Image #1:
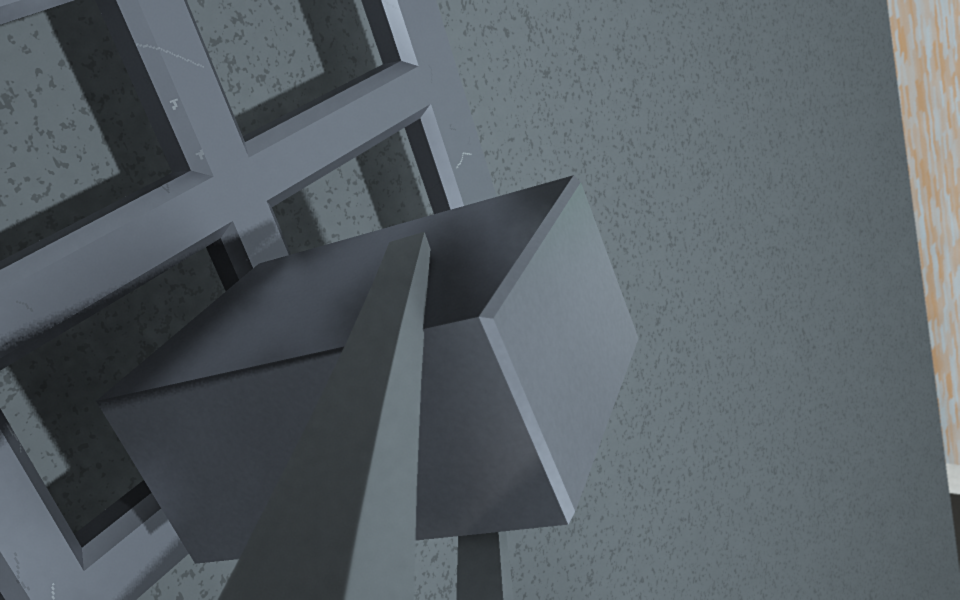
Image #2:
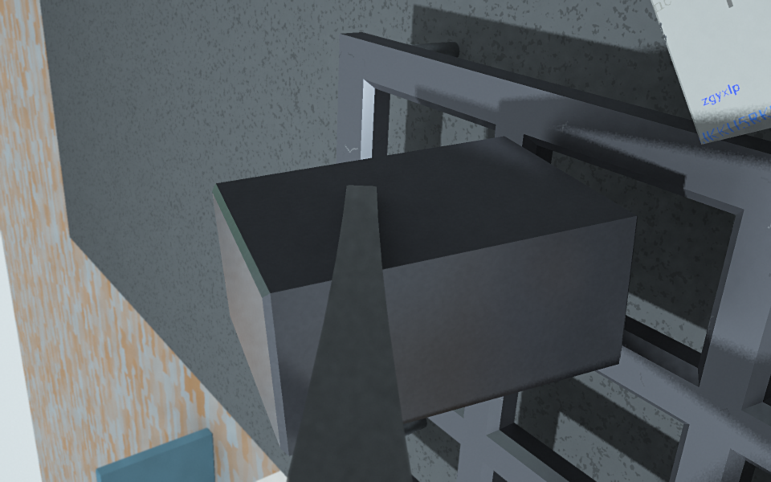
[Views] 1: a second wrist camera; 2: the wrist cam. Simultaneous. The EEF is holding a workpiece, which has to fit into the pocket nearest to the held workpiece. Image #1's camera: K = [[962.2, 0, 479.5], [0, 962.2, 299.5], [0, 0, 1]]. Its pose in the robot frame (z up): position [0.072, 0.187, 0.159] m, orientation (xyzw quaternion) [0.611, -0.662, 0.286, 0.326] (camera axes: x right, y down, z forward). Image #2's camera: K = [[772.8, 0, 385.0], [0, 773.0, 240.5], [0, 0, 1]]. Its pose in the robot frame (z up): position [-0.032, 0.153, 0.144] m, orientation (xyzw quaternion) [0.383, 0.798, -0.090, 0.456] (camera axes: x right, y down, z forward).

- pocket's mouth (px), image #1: (163, 384)
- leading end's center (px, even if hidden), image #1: (224, 401)
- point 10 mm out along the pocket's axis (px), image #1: (203, 390)
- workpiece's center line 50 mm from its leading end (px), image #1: (535, 338)
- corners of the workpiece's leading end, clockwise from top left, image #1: (99, 404), (254, 272), (319, 399), (190, 554)
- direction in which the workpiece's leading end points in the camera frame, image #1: [-0.87, 0.20, 0.44]
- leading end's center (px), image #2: (561, 239)
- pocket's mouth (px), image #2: (605, 251)
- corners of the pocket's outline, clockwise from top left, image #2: (529, 146), (729, 217), (690, 371), (512, 277)
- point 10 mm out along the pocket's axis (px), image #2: (568, 264)
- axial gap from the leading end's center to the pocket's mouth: 9.7 mm
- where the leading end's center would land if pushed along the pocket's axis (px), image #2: (597, 228)
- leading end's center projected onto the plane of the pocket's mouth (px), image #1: (185, 396)
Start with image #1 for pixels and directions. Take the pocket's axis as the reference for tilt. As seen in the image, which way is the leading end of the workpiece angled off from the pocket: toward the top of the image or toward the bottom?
bottom
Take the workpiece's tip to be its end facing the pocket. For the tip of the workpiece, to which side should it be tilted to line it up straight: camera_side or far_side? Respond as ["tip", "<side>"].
["tip", "far_side"]
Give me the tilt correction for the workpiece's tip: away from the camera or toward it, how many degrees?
Away from the camera, 9°
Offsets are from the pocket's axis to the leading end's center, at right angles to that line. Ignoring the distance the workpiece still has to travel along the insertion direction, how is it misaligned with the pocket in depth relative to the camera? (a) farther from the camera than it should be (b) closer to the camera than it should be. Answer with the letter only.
a
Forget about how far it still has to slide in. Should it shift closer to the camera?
Yes
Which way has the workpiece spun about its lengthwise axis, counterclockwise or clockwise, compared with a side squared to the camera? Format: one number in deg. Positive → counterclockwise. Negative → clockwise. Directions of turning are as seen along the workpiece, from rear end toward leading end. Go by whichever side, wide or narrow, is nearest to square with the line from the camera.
25
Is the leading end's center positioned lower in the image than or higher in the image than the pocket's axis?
lower
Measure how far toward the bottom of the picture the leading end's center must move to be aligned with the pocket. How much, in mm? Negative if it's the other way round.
-1.2
